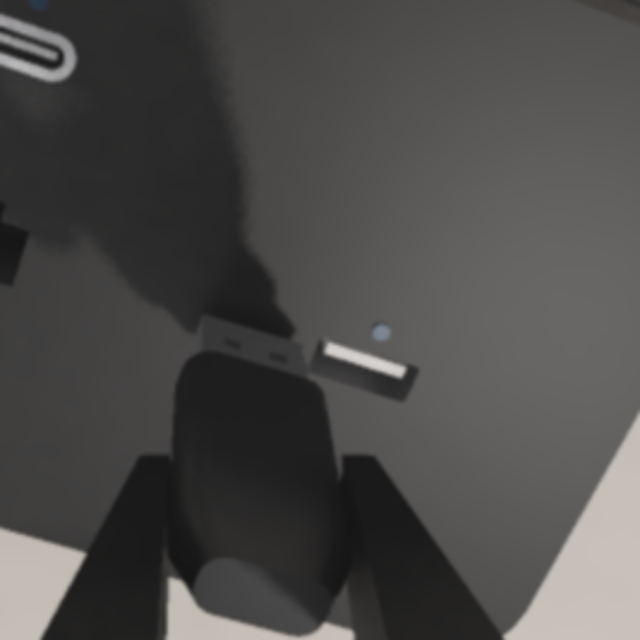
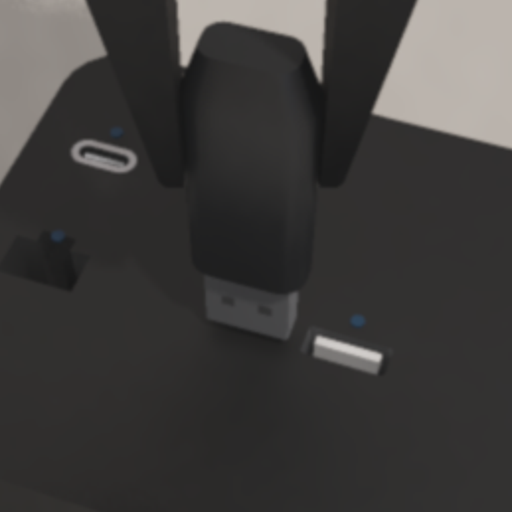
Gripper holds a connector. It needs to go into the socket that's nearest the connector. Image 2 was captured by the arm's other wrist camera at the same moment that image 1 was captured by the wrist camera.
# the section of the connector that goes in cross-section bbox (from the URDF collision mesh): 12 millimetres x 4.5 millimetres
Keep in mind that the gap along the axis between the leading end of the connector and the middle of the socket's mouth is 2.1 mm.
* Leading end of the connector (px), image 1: (247, 345)
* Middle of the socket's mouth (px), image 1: (363, 370)
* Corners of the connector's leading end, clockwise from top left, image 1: (202, 313), (304, 343), (290, 377), (190, 347)
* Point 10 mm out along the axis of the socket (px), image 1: (372, 411)
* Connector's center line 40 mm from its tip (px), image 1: (259, 547)
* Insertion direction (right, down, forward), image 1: [0.00, -0.45, 0.89]
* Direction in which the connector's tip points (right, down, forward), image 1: [0.00, -0.45, 0.89]
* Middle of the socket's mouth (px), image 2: (346, 350)
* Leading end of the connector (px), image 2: (251, 317)
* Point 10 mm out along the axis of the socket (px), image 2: (352, 308)
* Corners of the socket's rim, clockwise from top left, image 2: (310, 325), (393, 349), (384, 376), (299, 352)
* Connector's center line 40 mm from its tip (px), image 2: (251, 100)
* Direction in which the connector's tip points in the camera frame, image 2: [0.00, 0.48, 0.87]
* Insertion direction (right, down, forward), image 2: [0.00, 0.48, 0.87]
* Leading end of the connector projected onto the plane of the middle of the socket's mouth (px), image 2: (251, 326)
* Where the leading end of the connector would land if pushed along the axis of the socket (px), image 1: (246, 337)
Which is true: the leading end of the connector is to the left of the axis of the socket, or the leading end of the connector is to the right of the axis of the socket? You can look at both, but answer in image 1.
Left
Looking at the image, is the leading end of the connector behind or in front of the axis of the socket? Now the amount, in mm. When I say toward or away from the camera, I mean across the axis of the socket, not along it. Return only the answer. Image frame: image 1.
In front, 6.3 mm
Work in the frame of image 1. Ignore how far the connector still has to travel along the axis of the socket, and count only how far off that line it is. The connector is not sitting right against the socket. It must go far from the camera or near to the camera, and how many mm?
Far from the camera, by 6.3 mm.
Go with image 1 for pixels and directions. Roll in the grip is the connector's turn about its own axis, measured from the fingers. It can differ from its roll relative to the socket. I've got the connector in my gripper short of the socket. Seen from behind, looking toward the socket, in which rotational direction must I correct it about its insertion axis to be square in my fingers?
Counter-clockwise
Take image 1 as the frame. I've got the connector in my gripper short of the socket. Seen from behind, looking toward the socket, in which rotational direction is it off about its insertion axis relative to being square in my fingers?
Clockwise
